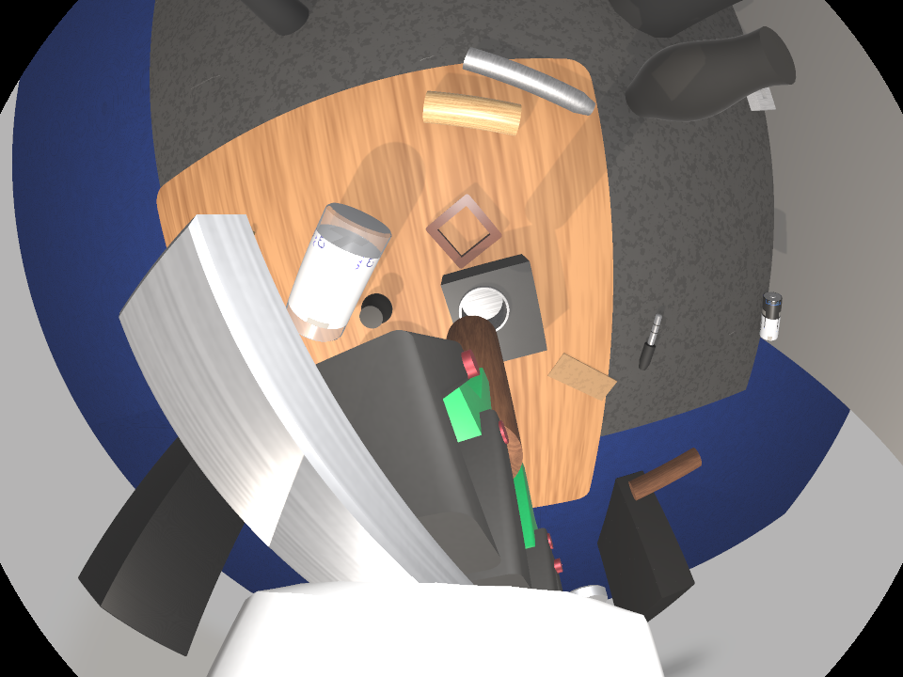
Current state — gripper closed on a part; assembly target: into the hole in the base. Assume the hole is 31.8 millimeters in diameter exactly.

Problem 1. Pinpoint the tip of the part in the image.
[472, 340]
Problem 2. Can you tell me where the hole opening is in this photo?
[484, 311]
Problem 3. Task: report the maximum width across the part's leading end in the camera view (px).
51 px
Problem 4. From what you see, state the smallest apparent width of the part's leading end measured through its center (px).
48 px
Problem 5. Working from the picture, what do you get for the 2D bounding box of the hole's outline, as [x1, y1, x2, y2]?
[461, 289, 506, 332]
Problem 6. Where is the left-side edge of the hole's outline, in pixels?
[461, 314]
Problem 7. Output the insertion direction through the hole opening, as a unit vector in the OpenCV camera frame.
[0.02, -0.43, 0.90]
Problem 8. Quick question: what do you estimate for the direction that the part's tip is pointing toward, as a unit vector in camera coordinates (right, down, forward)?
[0.07, -0.32, 0.95]
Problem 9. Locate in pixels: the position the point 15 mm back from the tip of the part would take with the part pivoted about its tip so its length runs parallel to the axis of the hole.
[473, 352]
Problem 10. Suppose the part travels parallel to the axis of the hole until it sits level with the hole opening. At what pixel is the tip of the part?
[470, 313]
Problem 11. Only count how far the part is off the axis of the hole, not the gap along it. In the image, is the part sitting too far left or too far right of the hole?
Left
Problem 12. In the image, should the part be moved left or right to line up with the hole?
Right
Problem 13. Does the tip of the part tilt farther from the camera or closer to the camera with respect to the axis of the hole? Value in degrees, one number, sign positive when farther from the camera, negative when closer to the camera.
8
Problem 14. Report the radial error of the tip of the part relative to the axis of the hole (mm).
10 mm
